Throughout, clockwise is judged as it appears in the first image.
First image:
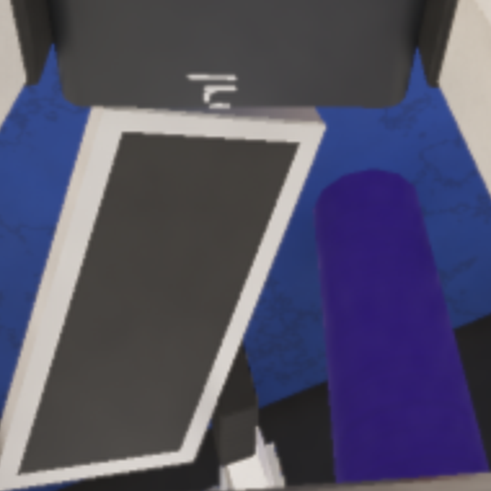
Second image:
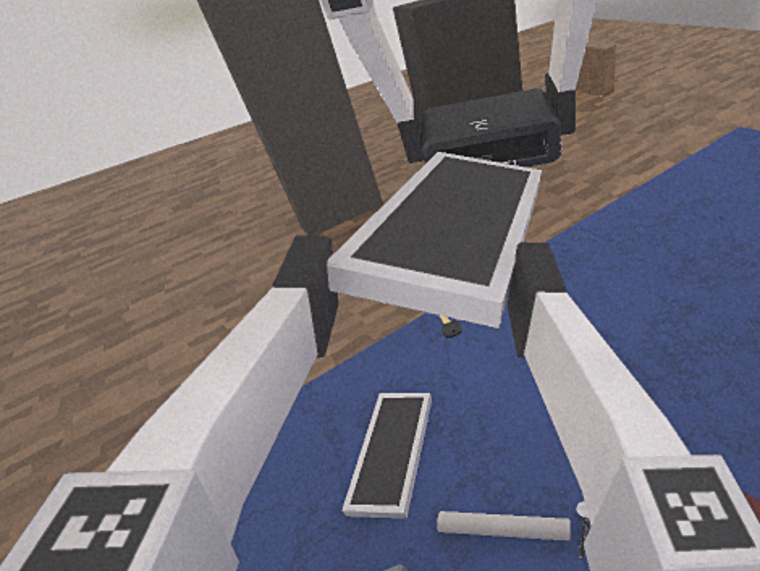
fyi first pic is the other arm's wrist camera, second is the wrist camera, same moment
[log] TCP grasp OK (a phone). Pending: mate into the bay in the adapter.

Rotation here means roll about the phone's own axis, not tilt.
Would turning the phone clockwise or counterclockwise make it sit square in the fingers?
clockwise
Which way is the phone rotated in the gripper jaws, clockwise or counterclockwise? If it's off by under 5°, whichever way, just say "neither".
neither
